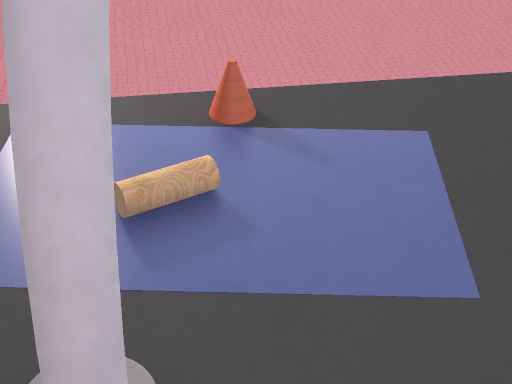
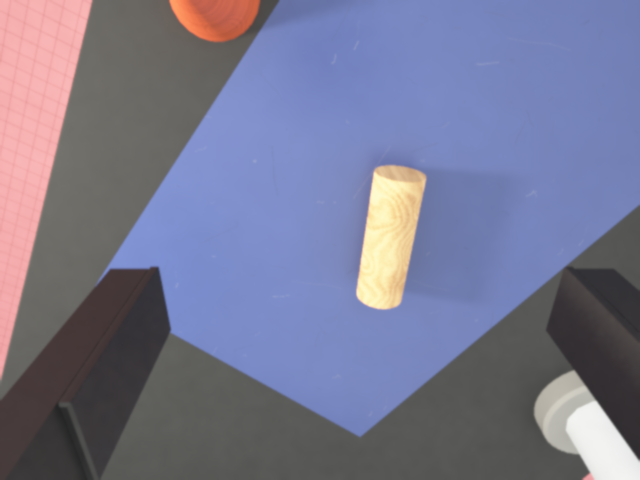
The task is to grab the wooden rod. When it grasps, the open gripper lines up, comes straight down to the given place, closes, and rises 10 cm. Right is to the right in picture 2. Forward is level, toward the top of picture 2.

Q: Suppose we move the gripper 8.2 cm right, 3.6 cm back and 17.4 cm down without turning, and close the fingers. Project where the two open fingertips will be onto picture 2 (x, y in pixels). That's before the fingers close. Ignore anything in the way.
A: (386, 190) and (540, 190)

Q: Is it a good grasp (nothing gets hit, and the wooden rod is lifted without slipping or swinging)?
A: No
